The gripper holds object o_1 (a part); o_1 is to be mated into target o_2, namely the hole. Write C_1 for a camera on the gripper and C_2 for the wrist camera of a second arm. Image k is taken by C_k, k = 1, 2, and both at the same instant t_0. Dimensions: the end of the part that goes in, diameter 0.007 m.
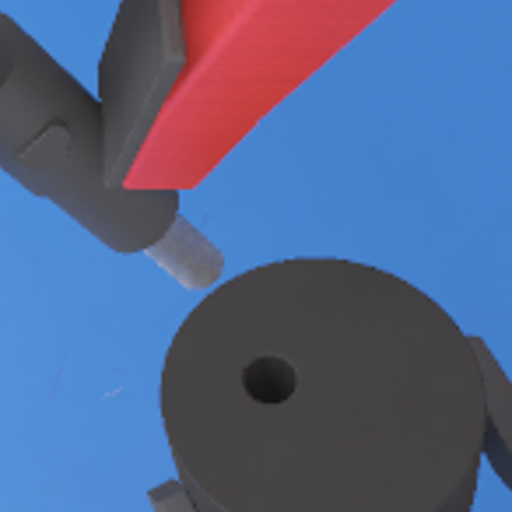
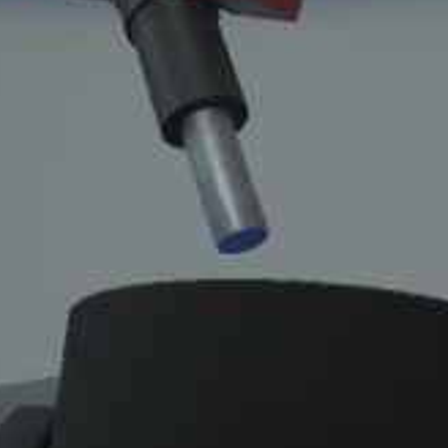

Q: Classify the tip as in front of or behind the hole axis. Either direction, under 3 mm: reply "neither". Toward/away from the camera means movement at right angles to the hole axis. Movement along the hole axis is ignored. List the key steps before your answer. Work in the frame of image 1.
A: Image 1: tip at [201, 267], hole at [270, 378]
Image 2: tip at [243, 241], hole at [248, 337]
Let g be the gap along the axis, d the offset away from image 1's camera, and s the offset to the right in image 1
s ≈ -6.6 mm
In image 1 it looks 15.7 mm out along the axis: 0.44 g + 0.9 d + 0.03 s = 15.7
In image 2 it looks 11.7 mm out along the axis: 0.99 g - 0.15 d + 0.07 s = 11.7
Solving: g = 13.9 mm, d = 10.9 mm
=> behind
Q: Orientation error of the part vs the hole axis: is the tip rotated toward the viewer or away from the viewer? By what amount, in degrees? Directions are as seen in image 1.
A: away, 1 deg
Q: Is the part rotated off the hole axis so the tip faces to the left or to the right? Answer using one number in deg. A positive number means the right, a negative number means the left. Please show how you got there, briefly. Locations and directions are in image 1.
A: Tip at [201, 267]
30 mm back along its center line: [87, 167]
If it were straight, that would be at [176, 139]
The difference has a component of 92.7 px to the left
At about 8.32 px/mm, that's 92.7 / 8.32 = 11.1 mm
Its tail end leans asin(11.1 / 30) = 22° that way, so its tip points to the right
=> 22
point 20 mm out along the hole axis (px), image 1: [260, 308]
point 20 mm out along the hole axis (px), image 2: [260, 159]
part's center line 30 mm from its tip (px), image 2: [182, 52]
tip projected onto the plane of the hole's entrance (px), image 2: [234, 354]
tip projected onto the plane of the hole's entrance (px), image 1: [211, 317]
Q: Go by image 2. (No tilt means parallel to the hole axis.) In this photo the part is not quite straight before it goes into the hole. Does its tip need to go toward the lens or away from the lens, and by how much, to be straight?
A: Away from the lens, 9°
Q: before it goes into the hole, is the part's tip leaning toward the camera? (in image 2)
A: yes
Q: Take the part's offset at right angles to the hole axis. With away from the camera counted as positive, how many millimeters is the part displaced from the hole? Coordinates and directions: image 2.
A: 12.6 mm
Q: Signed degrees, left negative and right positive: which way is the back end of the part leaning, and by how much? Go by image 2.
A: -20°
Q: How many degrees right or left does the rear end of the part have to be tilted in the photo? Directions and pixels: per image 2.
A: 20° right.
